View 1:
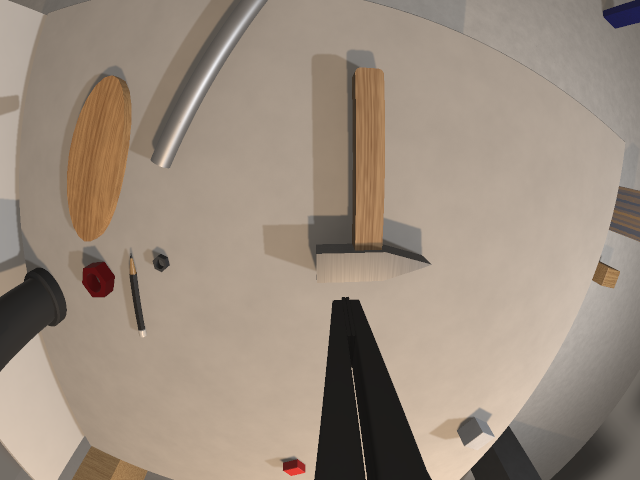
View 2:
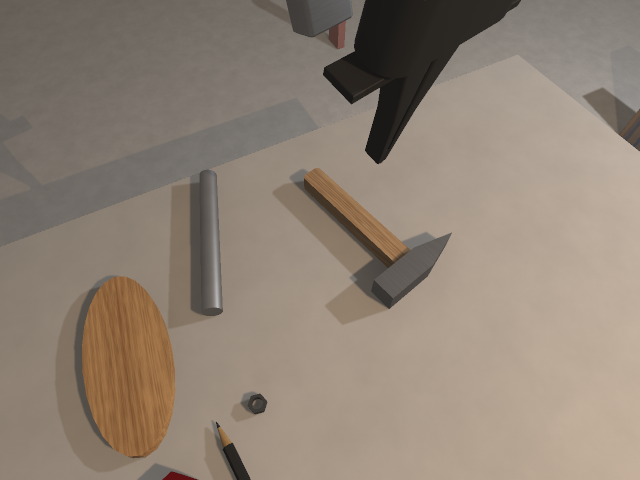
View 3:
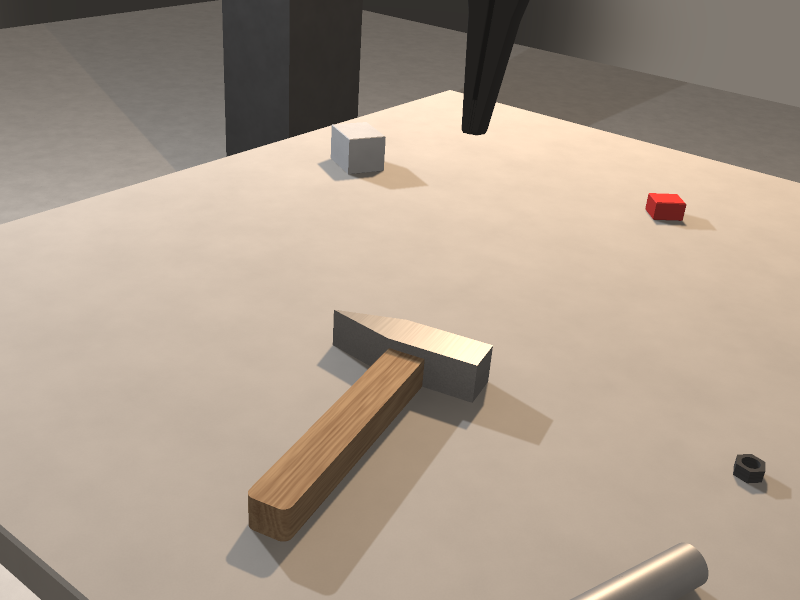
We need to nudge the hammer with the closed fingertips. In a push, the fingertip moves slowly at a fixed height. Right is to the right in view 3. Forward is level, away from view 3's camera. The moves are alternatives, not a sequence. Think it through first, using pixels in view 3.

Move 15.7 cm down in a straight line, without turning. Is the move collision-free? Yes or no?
Path of the gripper's tip: (473, 133) to (446, 388)
Height above the table: 18.5 cm to 2.7 cm
Nothing is in the way.
Answer: Yes

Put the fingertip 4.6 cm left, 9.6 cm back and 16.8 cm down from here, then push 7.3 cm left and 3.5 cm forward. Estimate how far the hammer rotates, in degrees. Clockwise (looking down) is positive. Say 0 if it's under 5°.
Center of mass: (414, 360)
Path: (361, 508) to (228, 456)
Looking along the push, its line passes 14.4 cm left of the center of mass.
Pushing on the left turns it clockwise.
Answer: 22

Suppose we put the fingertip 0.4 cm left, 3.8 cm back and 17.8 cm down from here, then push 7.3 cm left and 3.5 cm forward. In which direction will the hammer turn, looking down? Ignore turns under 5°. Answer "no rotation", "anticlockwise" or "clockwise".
Center of mass: (414, 360)
Path: (438, 455) to (315, 412)
Looking along the push, its line passes 7.4 cm left of the center of mass.
Pushing on the left turns it clockwise.
Answer: clockwise

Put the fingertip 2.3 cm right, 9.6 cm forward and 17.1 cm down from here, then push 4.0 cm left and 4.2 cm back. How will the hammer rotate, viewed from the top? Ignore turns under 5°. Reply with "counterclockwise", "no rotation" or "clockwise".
Center of mass: (414, 360)
Path: (470, 328) to (414, 357)
Looking along the push, its line passes 0.3 cm right of the center of mass.
That leaves almost no lever to turn it.
Answer: no rotation

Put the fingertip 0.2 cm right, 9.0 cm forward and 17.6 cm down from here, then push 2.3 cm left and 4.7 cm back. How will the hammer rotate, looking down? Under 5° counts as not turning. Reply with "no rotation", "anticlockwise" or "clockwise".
Center of mass: (414, 360)
Path: (441, 338) to (409, 374)
The line of the push goes through the center of mass.
That leaves almost no lever to turn it.
Answer: no rotation

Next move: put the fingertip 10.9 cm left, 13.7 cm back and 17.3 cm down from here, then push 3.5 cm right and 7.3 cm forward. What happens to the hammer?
Center of mass: (414, 360)
Path: (224, 569) to (313, 472)
Looking along the push, its line passes 0.1 cm left of the center of mass.
That leaves almost no lever to turn it.
Answer: It slides along with almost no turn.

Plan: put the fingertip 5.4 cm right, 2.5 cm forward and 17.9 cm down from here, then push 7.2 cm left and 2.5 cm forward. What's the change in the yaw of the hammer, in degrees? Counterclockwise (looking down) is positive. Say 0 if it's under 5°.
Center of mass: (414, 360)
Path: (526, 399) to (412, 371)
Looking along the push, its line passes 0.1 cm left of the center of mass.
That leaves almost no lever to turn it.
Answer: 0

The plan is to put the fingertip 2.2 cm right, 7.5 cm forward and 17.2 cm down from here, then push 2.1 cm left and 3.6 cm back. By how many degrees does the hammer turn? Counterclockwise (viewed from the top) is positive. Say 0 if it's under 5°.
Center of mass: (414, 360)
Path: (471, 346) to (443, 373)
Looking along the push, its line passes 2.2 cm left of the center of mass.
Pushing on the left turns it clockwise.
Answer: -29
